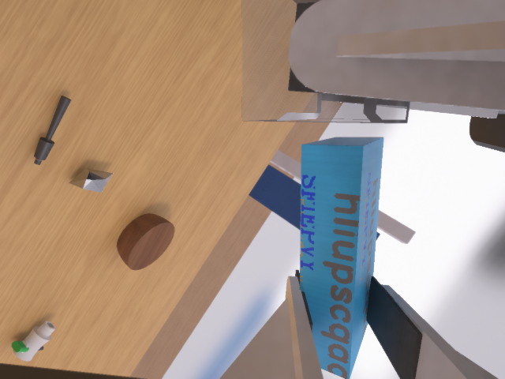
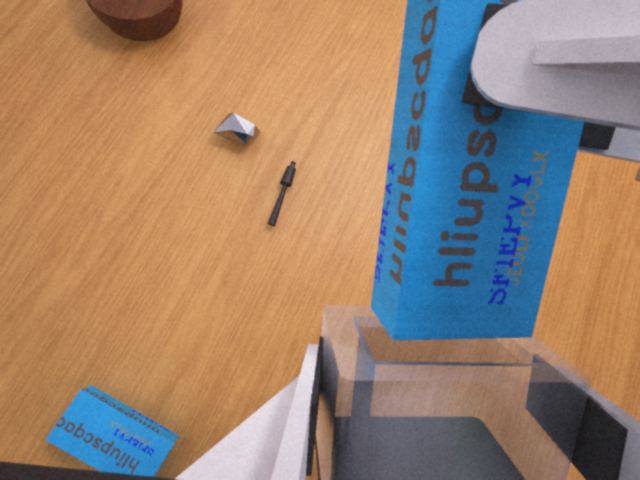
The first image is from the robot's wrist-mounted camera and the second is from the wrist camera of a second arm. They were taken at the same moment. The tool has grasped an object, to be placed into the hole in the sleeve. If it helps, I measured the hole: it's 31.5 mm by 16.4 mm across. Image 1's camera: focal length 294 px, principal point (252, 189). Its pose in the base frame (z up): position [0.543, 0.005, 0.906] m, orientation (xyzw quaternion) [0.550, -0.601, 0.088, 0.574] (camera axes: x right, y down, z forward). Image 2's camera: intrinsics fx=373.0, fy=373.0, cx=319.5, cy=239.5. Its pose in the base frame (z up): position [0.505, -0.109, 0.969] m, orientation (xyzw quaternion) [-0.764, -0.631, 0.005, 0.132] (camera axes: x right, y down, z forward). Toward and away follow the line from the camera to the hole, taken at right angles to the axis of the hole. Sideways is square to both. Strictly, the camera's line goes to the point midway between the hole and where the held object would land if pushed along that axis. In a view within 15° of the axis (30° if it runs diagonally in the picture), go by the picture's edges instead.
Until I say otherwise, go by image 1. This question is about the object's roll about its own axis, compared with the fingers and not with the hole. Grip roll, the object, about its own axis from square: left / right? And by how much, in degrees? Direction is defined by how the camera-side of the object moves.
28° left
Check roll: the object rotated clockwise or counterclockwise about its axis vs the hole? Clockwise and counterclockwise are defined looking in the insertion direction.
Counterclockwise
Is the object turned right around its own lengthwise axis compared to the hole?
No
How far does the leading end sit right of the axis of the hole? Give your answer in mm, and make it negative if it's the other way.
+3.1
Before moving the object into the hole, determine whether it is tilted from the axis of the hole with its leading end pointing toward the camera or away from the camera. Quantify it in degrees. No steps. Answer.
0°
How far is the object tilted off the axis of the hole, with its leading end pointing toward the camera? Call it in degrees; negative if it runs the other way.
0
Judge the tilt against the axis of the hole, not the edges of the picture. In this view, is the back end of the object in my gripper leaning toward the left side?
No
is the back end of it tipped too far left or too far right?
right
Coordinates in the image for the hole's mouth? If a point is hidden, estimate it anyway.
(336, 120)
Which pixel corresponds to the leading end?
(347, 140)
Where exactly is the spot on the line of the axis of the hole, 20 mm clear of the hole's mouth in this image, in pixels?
(331, 193)
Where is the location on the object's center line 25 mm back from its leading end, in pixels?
(343, 229)
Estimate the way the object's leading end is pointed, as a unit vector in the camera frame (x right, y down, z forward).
[-0.03, -0.97, -0.23]
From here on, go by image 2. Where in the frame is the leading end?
(447, 322)
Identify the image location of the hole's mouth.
(437, 337)
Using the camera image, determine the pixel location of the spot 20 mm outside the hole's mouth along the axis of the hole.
(451, 249)
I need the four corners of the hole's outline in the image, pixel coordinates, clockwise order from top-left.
(360, 319), (486, 322), (528, 358), (376, 355)
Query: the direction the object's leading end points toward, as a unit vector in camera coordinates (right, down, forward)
[-0.08, 0.96, 0.25]
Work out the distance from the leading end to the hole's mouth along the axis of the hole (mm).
5.1
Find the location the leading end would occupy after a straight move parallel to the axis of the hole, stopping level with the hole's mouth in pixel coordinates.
(443, 344)
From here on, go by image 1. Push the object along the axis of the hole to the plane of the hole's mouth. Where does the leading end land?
(348, 120)
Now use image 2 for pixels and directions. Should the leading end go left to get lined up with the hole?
Yes
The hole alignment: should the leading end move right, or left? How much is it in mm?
1.3 mm left
